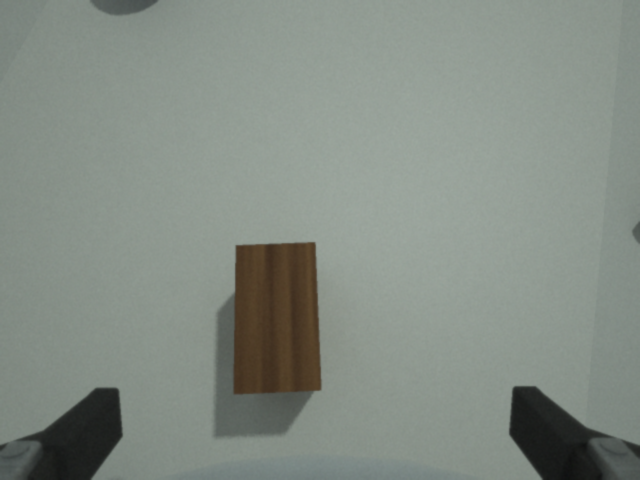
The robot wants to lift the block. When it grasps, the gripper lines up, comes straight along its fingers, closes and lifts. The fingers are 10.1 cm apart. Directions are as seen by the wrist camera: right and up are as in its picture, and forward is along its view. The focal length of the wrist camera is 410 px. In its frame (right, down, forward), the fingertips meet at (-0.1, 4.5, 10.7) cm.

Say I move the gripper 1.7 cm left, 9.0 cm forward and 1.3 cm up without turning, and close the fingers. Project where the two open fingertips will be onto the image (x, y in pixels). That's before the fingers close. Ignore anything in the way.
(176, 305) and (386, 305)

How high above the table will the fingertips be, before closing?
1.0 cm

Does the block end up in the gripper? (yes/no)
yes

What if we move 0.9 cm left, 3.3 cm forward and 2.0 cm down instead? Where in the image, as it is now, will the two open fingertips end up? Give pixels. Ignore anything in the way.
(143, 430) and (440, 428)
